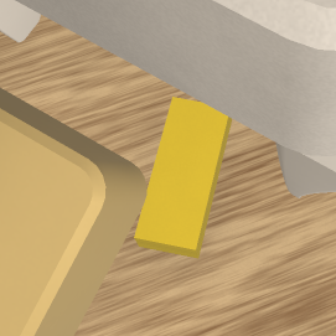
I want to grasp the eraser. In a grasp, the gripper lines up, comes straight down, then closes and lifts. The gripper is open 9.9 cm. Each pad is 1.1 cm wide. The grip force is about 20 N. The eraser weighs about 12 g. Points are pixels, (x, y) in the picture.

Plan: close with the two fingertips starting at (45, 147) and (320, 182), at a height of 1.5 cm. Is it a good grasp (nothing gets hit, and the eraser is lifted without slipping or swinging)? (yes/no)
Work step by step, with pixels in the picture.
Way in: clear.
Between the pads: nothing. They close 0.3 cm short of it.
Answer: no
